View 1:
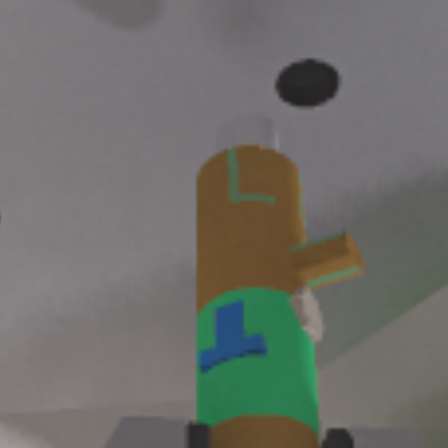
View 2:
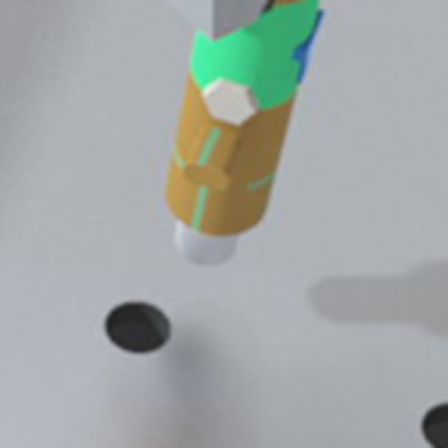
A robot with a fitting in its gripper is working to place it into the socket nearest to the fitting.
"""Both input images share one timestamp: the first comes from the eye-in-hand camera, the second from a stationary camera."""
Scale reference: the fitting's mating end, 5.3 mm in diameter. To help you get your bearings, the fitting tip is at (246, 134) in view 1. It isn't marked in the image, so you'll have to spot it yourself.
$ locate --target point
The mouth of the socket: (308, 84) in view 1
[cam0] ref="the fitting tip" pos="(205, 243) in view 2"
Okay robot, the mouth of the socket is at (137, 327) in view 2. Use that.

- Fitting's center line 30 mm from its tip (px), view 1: (258, 431)
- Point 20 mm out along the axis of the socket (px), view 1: (331, 252)
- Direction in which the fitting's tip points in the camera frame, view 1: [-0.06, -0.80, 0.60]
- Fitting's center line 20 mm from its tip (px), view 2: (244, 74)
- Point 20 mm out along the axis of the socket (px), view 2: (163, 171)
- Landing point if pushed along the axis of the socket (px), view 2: (195, 299)
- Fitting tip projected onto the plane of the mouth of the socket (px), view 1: (241, 76)
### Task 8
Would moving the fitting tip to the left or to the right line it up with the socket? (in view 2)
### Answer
Left
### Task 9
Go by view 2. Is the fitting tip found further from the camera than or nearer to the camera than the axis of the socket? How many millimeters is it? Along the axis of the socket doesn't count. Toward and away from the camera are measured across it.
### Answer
Further, 4.1 mm
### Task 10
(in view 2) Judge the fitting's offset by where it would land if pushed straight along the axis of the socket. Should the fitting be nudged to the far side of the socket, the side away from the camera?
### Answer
No
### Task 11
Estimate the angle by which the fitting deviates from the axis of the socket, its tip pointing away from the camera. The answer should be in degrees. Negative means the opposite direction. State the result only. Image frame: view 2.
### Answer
-1
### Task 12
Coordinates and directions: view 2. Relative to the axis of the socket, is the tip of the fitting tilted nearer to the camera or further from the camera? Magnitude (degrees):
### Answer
Nearer, 1 degree
